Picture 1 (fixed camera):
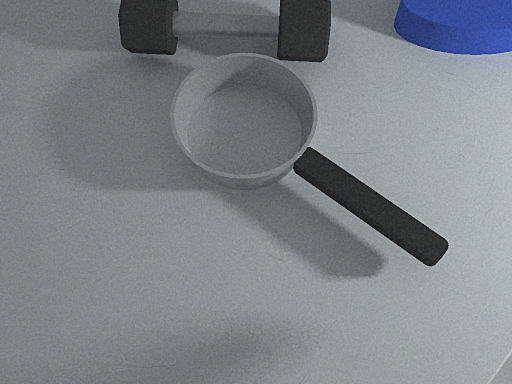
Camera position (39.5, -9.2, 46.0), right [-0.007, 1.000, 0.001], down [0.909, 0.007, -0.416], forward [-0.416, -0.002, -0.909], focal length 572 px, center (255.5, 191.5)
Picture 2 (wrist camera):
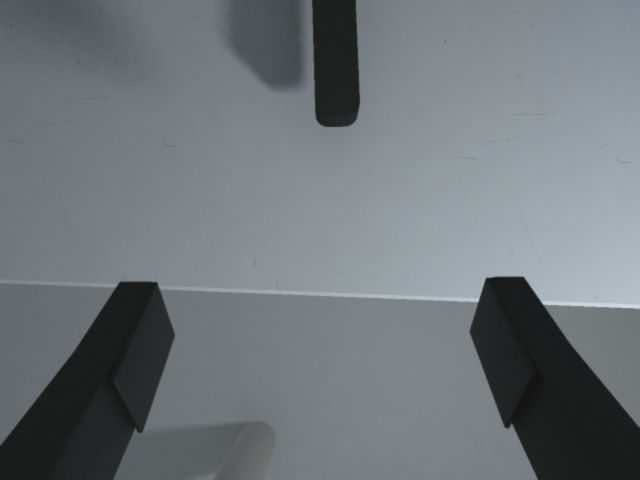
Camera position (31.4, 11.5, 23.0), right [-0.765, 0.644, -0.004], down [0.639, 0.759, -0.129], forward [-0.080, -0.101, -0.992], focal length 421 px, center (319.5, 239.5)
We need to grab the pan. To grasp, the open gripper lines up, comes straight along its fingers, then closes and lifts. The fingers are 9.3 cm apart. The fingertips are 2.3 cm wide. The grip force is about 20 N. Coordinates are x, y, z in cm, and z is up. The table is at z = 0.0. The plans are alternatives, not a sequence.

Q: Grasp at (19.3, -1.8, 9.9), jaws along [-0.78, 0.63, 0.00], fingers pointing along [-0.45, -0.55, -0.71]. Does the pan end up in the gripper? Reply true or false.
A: false

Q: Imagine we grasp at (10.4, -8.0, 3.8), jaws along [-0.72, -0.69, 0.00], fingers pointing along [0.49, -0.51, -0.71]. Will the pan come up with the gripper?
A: No.
